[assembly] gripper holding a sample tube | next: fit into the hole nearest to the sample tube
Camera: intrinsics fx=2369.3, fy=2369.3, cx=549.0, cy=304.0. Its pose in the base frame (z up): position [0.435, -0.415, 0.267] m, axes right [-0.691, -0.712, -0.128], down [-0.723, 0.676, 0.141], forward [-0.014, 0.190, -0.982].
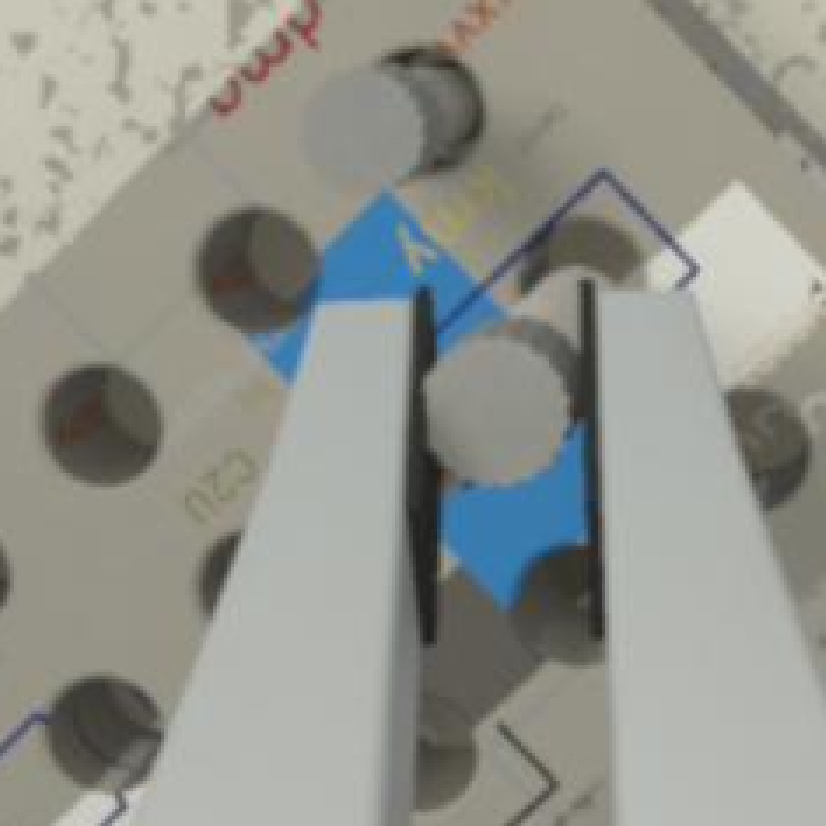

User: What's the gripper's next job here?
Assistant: It's lined up and straight, so push it straight in.

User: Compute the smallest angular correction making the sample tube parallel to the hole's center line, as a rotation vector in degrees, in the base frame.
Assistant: [0, 0, 0]

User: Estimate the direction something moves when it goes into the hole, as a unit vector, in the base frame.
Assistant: [0.00, 0.00, -1.00]

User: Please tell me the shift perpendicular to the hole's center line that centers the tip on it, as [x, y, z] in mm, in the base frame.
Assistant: [1.3, 0.1, 0.0]
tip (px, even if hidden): [578, 312]
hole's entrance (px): [583, 283]
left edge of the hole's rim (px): [519, 282]
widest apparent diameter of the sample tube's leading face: 86 px
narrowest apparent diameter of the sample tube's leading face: 84 px
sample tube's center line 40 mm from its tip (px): [506, 397]
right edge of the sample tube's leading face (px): [621, 313]
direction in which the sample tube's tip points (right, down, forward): [0.14, -0.14, 0.98]

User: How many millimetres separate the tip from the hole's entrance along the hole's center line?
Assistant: Unclear from nearly end-on: probably 0 to 16 mm. A side view would settle it.
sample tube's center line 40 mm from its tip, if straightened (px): [510, 397]
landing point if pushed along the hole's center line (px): [594, 293]
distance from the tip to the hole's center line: 1.3 mm
